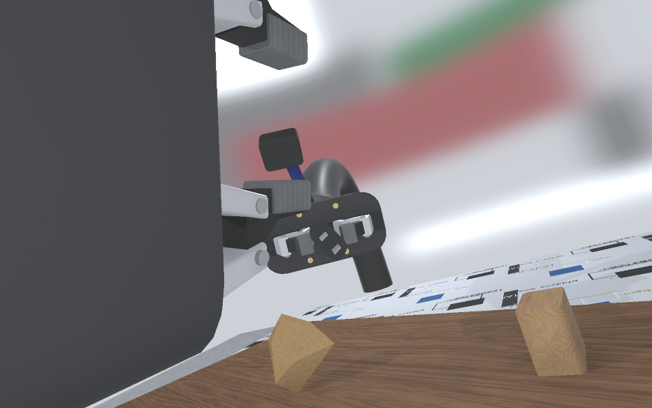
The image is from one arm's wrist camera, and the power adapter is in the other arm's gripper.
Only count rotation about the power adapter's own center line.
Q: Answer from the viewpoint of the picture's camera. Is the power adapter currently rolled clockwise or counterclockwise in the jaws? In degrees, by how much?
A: 31.9° counterclockwise
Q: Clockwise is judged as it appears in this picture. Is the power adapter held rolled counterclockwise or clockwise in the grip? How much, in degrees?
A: 31.9° counterclockwise
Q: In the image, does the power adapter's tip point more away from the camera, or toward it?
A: Toward
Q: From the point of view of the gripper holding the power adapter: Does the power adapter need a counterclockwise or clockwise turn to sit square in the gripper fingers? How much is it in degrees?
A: 31.9° counterclockwise
